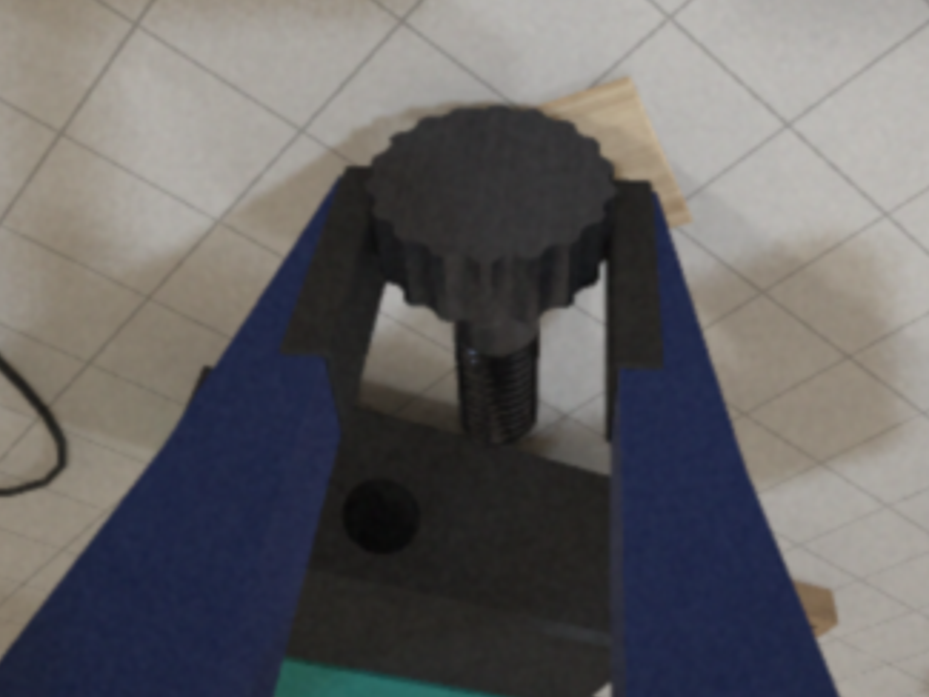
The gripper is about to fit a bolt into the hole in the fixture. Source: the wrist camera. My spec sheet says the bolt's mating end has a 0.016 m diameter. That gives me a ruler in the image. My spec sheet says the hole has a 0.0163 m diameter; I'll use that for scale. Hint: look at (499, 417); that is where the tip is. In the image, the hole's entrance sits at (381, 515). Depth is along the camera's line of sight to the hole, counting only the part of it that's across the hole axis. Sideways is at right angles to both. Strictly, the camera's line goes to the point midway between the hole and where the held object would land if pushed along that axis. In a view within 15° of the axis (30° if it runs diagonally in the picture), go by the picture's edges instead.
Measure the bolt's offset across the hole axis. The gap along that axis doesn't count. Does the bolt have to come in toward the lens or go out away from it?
in

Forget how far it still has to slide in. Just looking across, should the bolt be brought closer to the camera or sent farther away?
closer

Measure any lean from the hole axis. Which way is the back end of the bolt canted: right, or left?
It's canted left.

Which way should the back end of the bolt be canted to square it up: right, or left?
It should be canted right.
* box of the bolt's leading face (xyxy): [462, 388, 534, 448]
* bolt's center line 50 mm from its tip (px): (494, 236)
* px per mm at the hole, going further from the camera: 4.6
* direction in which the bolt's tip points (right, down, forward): [-0.07, 0.75, 0.66]
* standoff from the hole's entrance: 25.9 mm
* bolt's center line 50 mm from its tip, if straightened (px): (609, 260)
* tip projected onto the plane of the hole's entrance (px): (455, 479)
